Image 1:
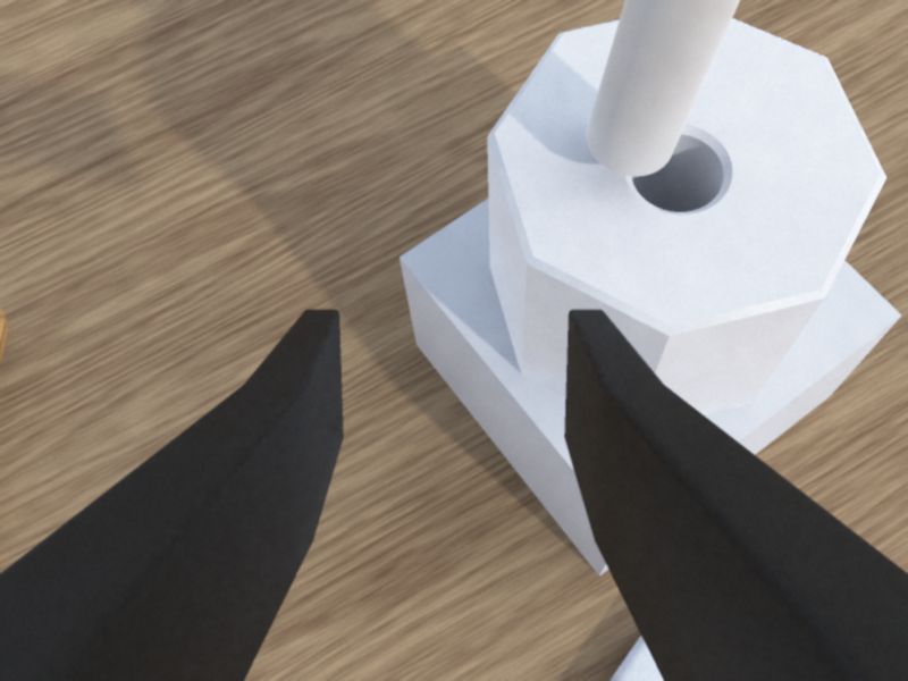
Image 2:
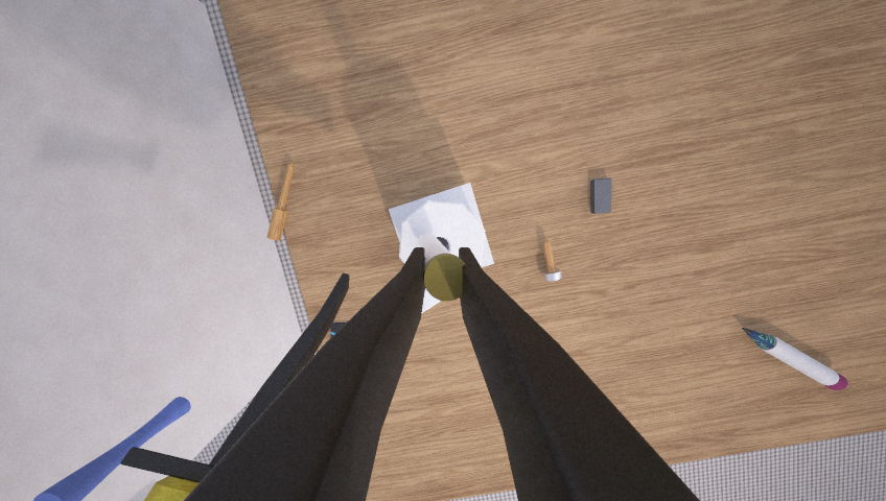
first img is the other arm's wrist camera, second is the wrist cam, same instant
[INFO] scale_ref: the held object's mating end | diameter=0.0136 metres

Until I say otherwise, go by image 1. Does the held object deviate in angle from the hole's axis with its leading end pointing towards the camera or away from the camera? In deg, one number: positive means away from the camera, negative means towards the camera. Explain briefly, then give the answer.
Leading end at (628, 143)
20 mm back along its center line: (661, 53)
If it were straight, that would be at (645, 58)
The difference has a component of 8.5 px away from the camera
At about 5.97 px/mm, that's 8.5 / 5.97 = 1.4 mm
Its rear end leans asin(1.4 / 20) = 4° that way, so its leading end points towards the camera
Answer: -4

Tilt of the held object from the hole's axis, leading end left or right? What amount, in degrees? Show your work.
Leading end at (628, 143)
20 mm back along its center line: (661, 53)
If it were straight, that would be at (645, 58)
The difference has a component of 13.8 px right
At about 7.45 px/mm, that's 13.8 / 7.45 = 1.9 mm
Its rear end leans asin(1.9 / 20) = 5° that way, so its leading end points left
Answer: 5 degrees left
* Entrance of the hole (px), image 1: (678, 168)
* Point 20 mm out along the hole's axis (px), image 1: (701, 88)
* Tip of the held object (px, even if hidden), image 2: (427, 242)
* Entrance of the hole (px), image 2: (438, 247)
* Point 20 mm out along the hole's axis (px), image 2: (438, 252)
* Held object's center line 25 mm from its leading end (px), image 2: (430, 247)
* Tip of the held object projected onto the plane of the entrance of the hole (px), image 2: (428, 241)
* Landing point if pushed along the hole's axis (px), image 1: (624, 162)
